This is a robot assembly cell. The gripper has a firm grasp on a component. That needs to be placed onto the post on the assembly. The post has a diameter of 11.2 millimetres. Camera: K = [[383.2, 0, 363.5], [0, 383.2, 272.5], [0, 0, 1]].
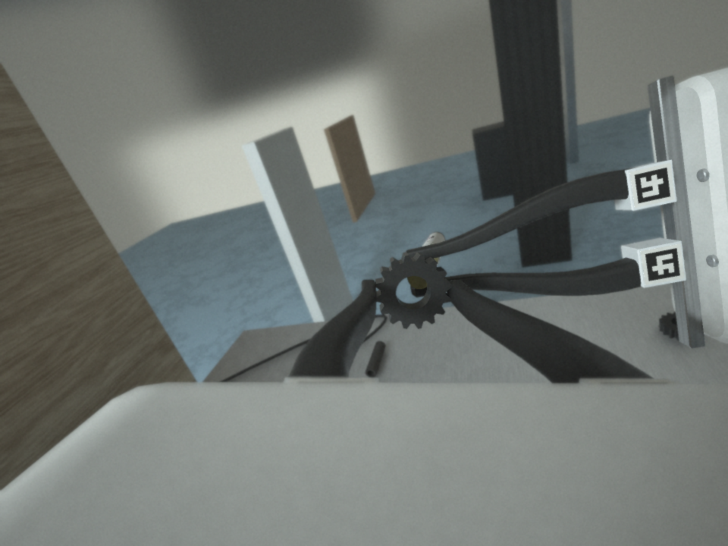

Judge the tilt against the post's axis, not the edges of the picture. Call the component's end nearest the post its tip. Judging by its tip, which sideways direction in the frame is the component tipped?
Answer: Left
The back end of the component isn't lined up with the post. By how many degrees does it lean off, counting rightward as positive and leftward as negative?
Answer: +14°
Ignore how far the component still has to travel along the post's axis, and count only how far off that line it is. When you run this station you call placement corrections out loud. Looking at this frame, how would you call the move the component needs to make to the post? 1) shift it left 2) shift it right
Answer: 2
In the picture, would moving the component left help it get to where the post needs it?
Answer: No
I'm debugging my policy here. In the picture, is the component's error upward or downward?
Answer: Downward
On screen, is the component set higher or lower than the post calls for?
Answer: lower
